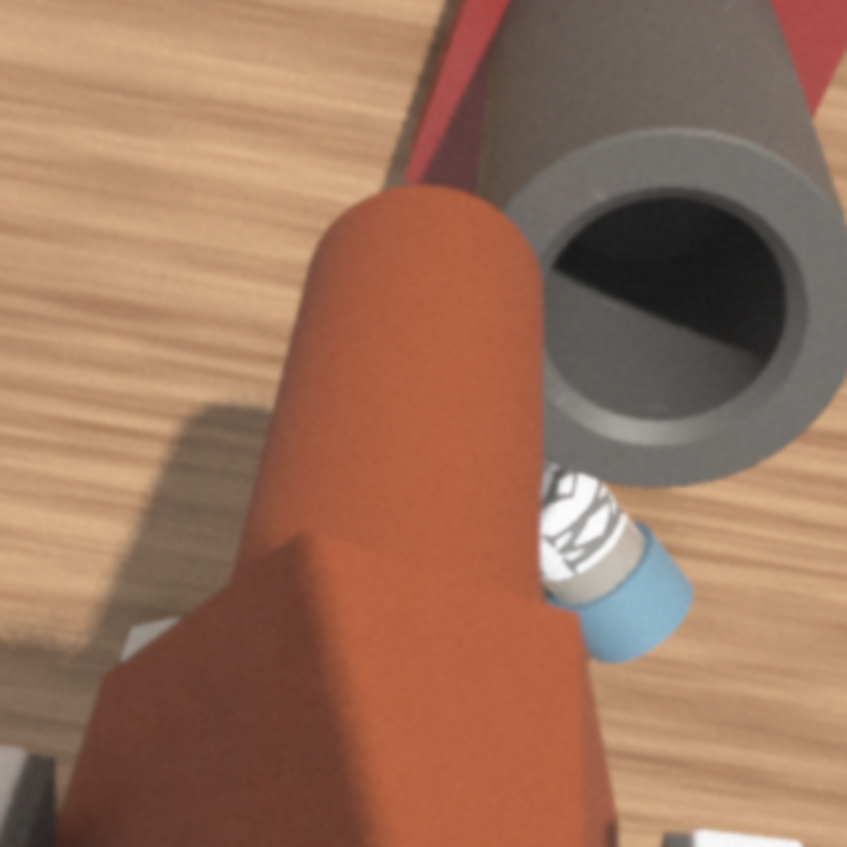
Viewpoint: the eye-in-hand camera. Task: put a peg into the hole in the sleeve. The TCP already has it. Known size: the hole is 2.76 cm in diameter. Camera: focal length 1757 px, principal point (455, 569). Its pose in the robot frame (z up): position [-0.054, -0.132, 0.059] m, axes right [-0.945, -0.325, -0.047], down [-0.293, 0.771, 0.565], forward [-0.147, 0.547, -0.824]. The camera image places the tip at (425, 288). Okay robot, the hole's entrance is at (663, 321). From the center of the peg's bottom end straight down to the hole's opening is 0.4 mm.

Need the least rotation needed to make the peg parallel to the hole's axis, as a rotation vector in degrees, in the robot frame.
[1, 1, 0]

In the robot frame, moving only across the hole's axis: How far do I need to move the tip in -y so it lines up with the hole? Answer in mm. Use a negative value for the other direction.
5.1

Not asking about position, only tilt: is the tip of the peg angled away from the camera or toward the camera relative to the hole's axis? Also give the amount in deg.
Toward, 1.5°

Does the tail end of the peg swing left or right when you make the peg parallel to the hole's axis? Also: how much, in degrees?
Left, 0.2°

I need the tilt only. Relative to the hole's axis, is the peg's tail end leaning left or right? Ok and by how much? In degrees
Right, 0.2°

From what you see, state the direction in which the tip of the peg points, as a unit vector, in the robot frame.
[0.01, -0.02, -1.00]

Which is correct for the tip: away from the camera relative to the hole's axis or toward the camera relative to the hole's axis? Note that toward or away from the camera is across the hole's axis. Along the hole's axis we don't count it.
Toward

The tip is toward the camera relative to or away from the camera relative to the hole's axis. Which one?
Toward

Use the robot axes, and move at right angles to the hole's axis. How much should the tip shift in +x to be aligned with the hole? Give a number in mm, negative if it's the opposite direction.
-26.0

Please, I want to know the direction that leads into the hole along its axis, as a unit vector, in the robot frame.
[0.00, 0.00, -1.00]
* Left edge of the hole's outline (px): (539, 321)
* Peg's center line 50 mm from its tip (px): (392, 551)
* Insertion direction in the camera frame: [0.05, -0.56, 0.82]
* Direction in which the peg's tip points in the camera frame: [0.04, -0.59, 0.81]
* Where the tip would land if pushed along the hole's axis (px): (425, 287)
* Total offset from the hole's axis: 26.6 mm
